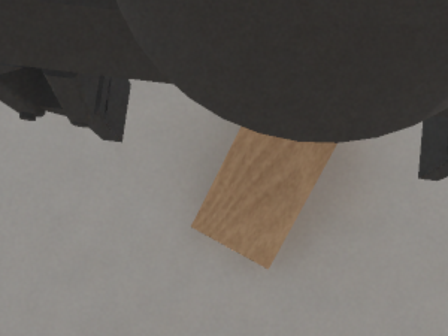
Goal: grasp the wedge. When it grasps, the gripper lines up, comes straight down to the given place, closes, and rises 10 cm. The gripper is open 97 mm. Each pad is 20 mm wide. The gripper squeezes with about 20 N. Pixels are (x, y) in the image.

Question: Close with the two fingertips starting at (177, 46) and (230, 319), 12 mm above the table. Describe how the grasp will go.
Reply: It slips out of the fingers as they lift.
